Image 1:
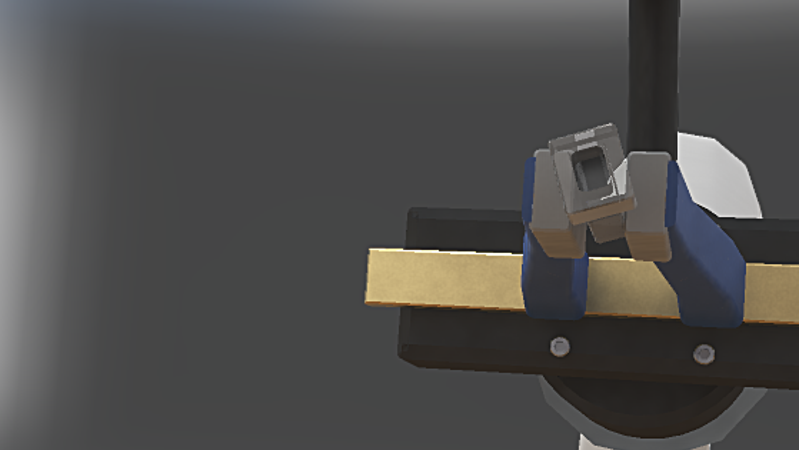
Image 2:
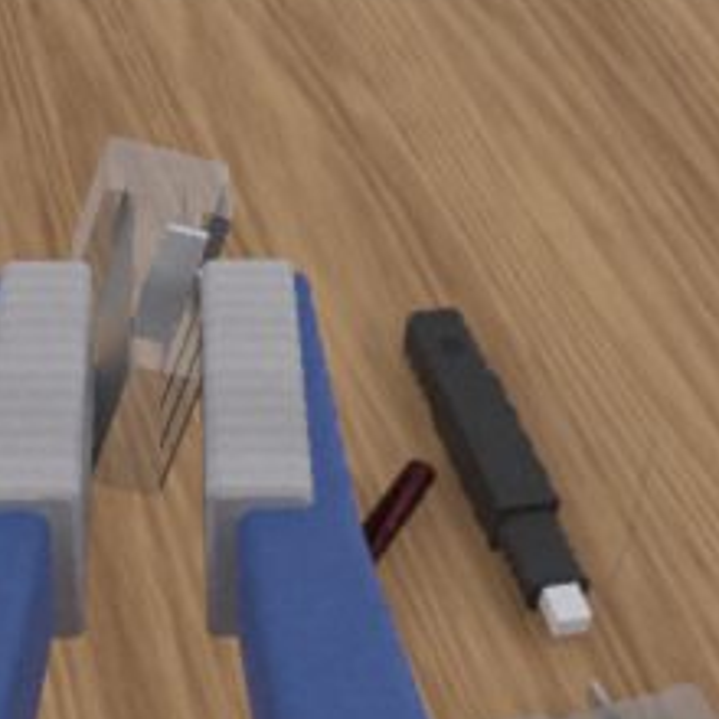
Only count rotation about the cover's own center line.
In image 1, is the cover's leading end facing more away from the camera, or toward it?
toward
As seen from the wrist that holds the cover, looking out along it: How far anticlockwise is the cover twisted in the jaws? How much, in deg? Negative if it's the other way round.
-17
